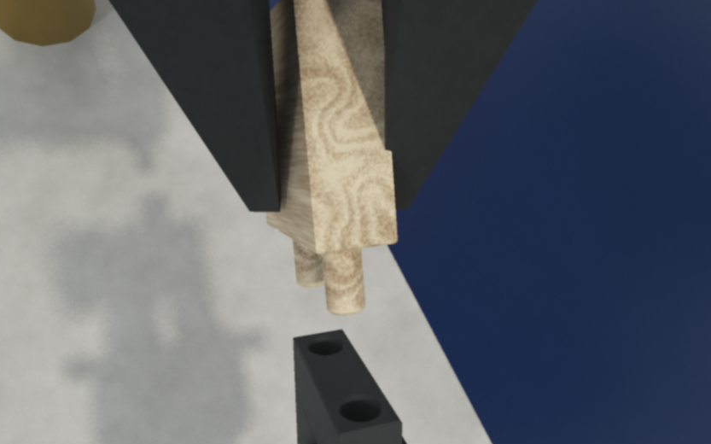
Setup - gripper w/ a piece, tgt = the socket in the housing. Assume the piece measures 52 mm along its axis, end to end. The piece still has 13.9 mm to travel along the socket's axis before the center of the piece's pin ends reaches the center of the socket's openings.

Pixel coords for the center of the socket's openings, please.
(341, 373)

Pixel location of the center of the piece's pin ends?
(328, 295)

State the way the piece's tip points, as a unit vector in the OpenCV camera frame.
[0.08, 0.99, 0.15]

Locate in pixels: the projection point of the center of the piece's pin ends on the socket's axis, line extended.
(340, 308)

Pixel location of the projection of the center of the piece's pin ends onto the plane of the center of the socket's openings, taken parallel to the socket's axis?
(329, 358)

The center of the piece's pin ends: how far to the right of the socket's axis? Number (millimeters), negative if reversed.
-2.3

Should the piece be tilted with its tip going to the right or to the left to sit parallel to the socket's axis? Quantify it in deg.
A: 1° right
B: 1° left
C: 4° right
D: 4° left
D

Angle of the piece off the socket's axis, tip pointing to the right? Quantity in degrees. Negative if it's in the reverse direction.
+4

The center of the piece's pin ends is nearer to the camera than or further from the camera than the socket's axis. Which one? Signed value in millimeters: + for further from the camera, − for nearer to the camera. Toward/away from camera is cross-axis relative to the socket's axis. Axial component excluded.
+5.2

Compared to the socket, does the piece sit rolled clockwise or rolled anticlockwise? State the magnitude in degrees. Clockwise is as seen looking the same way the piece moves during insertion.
1° anticlockwise

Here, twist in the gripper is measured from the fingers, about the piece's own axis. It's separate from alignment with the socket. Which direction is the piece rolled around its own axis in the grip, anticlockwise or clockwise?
anticlockwise

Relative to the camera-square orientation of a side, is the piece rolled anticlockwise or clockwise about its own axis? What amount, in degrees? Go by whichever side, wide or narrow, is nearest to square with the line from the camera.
16° anticlockwise

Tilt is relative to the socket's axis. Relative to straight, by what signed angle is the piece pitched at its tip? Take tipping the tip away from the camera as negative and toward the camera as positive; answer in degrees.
+11°
